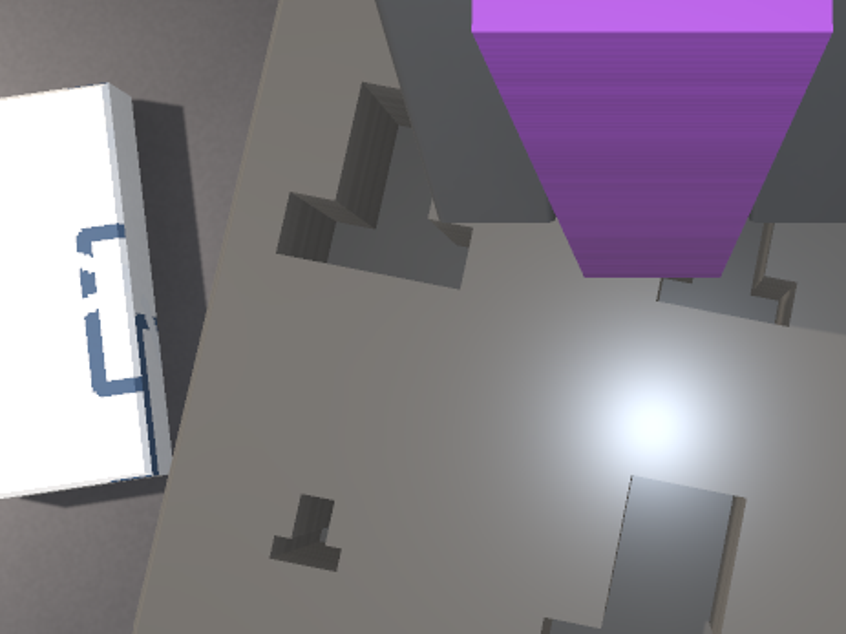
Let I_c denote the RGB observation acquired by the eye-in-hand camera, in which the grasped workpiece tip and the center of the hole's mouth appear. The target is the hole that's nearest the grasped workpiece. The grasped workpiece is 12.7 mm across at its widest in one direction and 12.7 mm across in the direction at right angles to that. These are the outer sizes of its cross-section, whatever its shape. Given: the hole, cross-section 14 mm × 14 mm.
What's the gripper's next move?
Turn the grasped workpiece 11.2° clockwise, as seen from its top. Shift the grasped workpiece 9 mm right and 2 mm down in the image. Then push it straight in.
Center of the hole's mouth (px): x=735, y=248
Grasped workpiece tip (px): x=652, y=210
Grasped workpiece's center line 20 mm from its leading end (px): x=652, y=156
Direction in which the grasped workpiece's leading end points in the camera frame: [0.00, 0.08, 1.00]

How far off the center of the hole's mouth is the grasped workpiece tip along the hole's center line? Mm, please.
Hard to tell from nearly end-on: probably 1 to 13 mm. A side view would settle it.
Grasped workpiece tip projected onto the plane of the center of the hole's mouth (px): x=652, y=231
